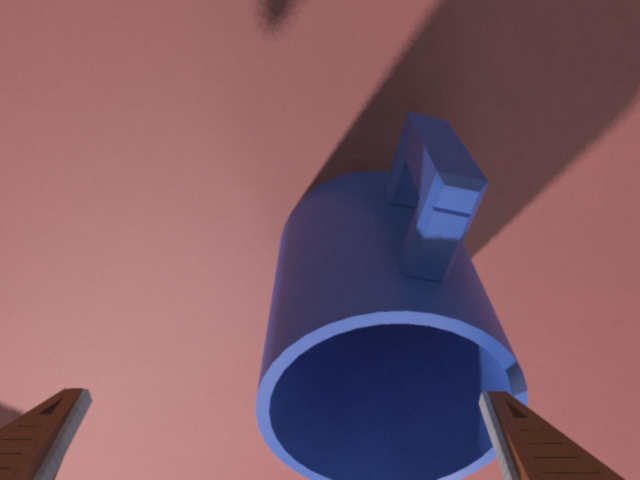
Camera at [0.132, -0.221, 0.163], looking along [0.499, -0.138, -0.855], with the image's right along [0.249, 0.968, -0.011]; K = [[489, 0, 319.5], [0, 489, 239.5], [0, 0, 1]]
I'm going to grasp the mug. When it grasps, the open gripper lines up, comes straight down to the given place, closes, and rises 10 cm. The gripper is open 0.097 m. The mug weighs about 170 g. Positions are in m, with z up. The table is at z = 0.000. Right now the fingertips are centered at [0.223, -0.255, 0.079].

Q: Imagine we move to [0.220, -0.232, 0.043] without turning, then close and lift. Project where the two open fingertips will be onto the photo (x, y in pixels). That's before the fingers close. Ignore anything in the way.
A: [202, 283] and [524, 285]

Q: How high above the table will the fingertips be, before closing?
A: 0.043 m

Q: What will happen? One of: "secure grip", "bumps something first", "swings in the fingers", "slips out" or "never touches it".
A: secure grip
